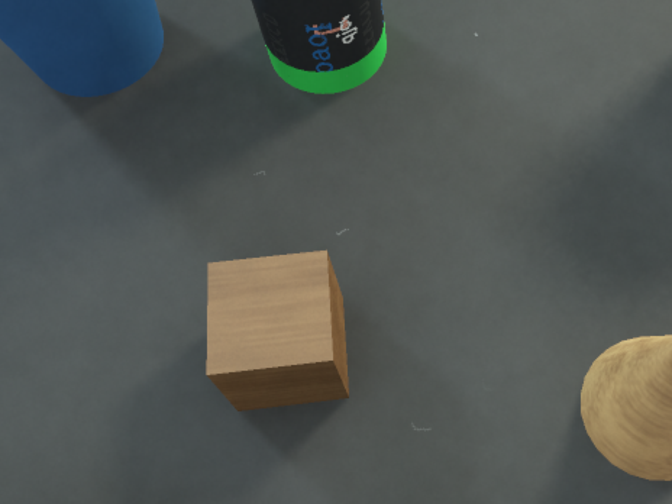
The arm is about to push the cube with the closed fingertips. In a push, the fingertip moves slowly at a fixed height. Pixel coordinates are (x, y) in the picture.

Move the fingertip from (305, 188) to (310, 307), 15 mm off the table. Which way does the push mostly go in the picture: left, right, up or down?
down

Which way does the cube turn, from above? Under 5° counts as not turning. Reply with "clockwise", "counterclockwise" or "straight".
clockwise
